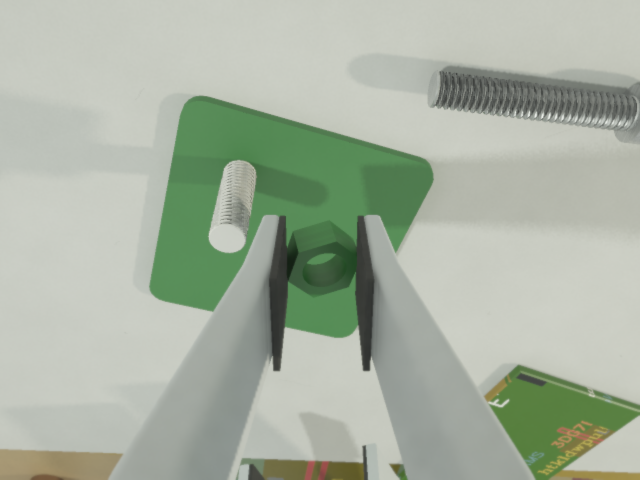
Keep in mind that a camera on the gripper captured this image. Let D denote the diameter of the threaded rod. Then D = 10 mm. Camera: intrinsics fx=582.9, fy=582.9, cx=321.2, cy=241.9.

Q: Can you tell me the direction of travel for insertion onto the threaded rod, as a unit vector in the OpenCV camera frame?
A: [0.00, -0.64, 0.77]

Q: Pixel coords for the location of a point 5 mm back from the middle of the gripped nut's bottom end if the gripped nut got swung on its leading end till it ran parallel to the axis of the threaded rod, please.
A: x=317, y=261

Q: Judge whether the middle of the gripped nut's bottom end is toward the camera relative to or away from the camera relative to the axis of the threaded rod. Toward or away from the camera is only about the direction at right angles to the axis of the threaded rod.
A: Toward

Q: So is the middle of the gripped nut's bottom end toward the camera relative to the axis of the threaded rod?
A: Yes

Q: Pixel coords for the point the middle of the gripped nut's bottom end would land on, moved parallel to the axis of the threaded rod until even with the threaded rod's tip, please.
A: x=317, y=237

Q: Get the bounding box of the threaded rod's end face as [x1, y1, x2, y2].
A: [208, 224, 245, 253]

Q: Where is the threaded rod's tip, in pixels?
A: x=227, y=239

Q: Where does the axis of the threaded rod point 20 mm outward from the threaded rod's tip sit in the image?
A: x=216, y=293

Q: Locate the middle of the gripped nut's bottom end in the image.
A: x=317, y=248

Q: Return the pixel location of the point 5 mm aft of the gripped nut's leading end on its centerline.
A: x=321, y=261

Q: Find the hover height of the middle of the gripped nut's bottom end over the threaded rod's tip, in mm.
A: 4.2

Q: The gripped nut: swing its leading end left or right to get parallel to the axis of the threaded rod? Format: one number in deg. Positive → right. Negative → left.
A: 11

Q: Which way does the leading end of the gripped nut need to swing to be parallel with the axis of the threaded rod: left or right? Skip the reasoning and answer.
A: Right

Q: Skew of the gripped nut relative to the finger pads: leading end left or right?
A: Left
